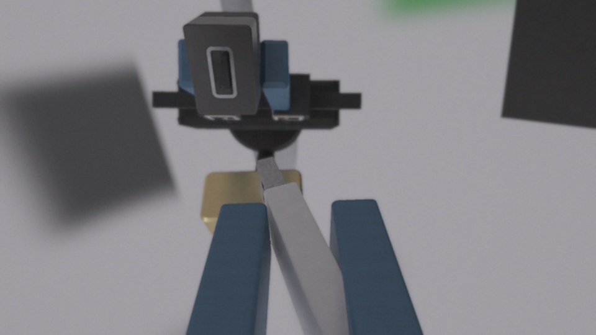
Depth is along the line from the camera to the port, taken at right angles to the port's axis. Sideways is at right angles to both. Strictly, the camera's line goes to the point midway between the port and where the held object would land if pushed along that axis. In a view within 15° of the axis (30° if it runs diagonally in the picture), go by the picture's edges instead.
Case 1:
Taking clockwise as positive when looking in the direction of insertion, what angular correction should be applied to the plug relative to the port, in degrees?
2°
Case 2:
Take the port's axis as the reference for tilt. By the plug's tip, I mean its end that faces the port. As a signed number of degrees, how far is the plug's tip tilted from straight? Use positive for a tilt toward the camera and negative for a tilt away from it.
+3°
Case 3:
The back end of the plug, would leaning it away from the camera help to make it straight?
No
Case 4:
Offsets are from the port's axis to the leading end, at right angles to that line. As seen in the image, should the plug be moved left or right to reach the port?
Left
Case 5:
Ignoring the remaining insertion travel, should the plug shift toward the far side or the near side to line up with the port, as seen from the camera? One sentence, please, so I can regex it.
It should shift toward the near side.
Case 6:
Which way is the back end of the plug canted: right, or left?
It's canted right.
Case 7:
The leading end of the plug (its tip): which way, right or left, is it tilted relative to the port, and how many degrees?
Left, 22°
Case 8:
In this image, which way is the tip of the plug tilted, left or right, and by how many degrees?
Left, 22 degrees
